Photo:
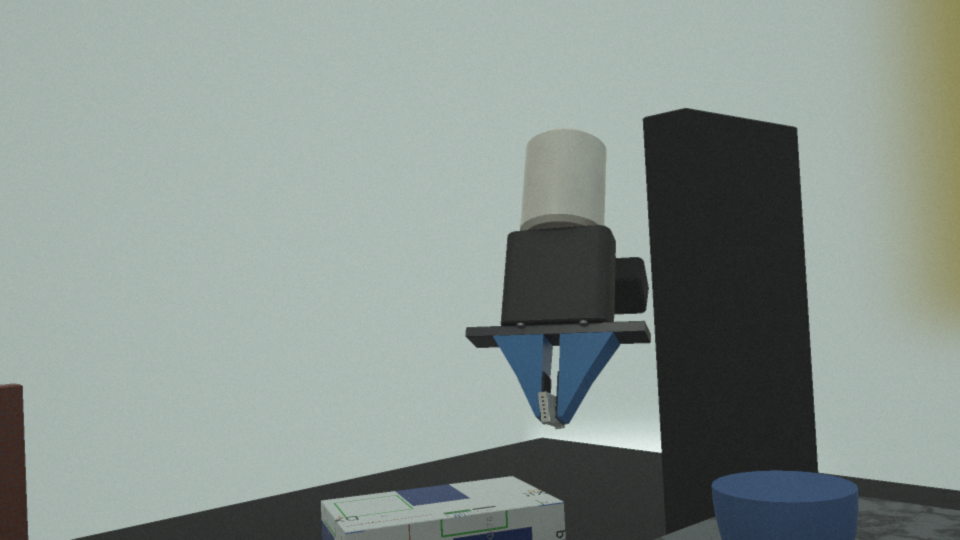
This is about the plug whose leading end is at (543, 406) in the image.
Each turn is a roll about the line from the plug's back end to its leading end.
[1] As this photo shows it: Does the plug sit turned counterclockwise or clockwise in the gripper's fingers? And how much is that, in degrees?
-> Counterclockwise, 8°
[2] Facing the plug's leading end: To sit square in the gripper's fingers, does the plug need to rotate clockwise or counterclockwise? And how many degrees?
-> Clockwise, 8°
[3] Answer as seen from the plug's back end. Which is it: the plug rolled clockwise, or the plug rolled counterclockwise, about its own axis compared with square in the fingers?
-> Clockwise
